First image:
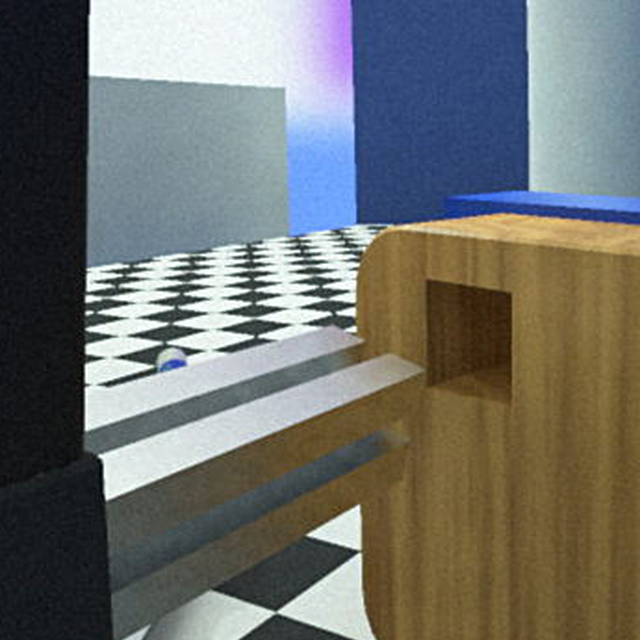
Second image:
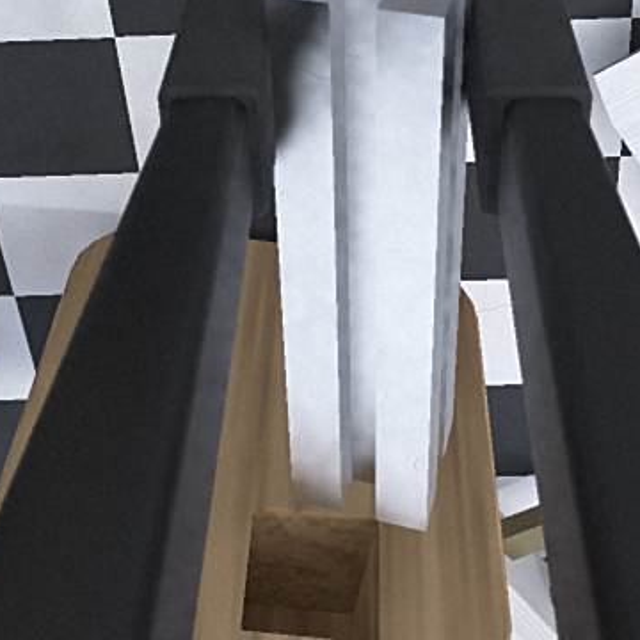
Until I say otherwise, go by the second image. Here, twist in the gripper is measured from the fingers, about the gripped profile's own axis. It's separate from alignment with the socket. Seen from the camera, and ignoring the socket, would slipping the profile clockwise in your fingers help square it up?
No
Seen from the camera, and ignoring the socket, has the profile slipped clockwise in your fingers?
Yes
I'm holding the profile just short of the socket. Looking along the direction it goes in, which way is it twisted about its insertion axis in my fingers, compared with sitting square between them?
Clockwise
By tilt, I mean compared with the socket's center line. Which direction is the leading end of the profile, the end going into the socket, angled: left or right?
right
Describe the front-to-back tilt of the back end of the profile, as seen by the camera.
Leaning toward the camera
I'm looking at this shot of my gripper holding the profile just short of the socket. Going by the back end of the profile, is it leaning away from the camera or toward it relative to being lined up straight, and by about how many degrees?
Toward the camera, 2.4°
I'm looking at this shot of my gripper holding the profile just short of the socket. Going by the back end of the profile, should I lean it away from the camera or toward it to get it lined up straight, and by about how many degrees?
Away from the camera, 2.4°
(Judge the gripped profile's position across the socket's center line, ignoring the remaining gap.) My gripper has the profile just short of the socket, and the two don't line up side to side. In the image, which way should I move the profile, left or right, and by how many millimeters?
Left, 3.8 mm
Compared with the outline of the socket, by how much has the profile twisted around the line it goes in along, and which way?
Clockwise, 14.6°.
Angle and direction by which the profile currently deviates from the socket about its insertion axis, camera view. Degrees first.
14.6° clockwise
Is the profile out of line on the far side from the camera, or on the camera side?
On the far side from the camera, 6.7 mm.
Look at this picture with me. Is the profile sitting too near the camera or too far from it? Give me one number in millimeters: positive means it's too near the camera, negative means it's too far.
-6.7 mm
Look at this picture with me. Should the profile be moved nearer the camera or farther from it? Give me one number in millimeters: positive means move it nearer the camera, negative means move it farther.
+6.7 mm
